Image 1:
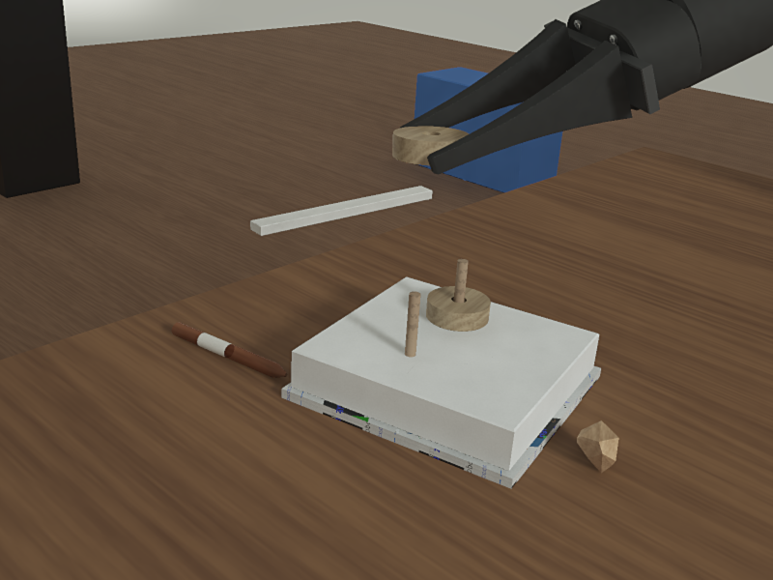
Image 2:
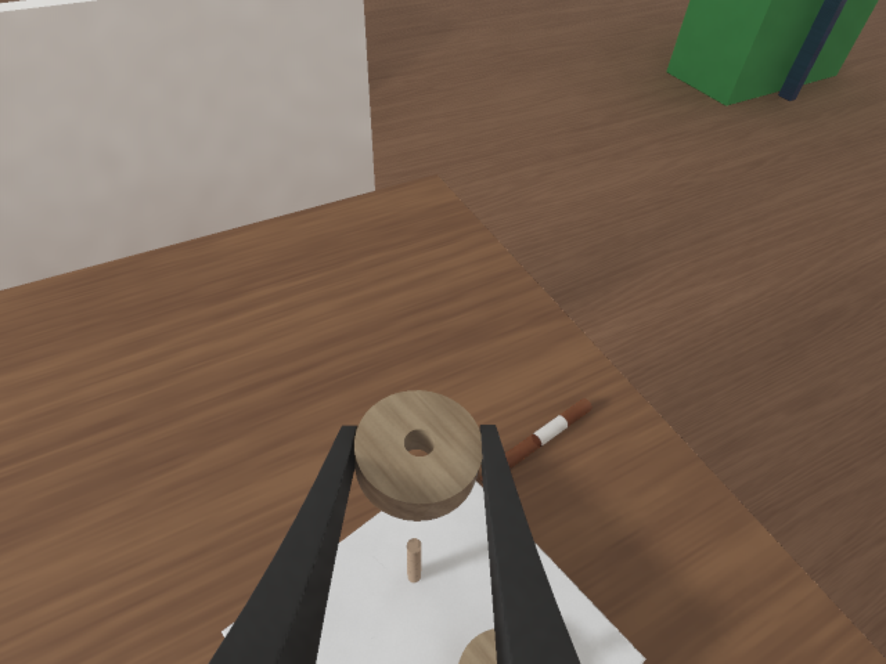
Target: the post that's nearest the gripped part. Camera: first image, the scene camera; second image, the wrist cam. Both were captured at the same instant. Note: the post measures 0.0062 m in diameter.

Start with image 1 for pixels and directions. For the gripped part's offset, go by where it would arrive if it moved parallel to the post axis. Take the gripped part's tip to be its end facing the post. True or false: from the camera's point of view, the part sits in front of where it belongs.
False

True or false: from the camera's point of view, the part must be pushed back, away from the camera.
False

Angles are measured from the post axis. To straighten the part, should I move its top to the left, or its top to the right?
Top to the right

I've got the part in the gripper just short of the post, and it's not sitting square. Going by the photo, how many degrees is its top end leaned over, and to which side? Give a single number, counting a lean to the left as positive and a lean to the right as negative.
2°

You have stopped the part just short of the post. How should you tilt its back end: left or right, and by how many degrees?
Right, 2°

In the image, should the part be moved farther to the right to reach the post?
No

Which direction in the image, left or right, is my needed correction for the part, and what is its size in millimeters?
Left, 2 mm

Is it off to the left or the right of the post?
right

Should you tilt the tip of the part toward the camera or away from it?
away

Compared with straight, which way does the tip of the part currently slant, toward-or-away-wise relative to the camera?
Toward the camera
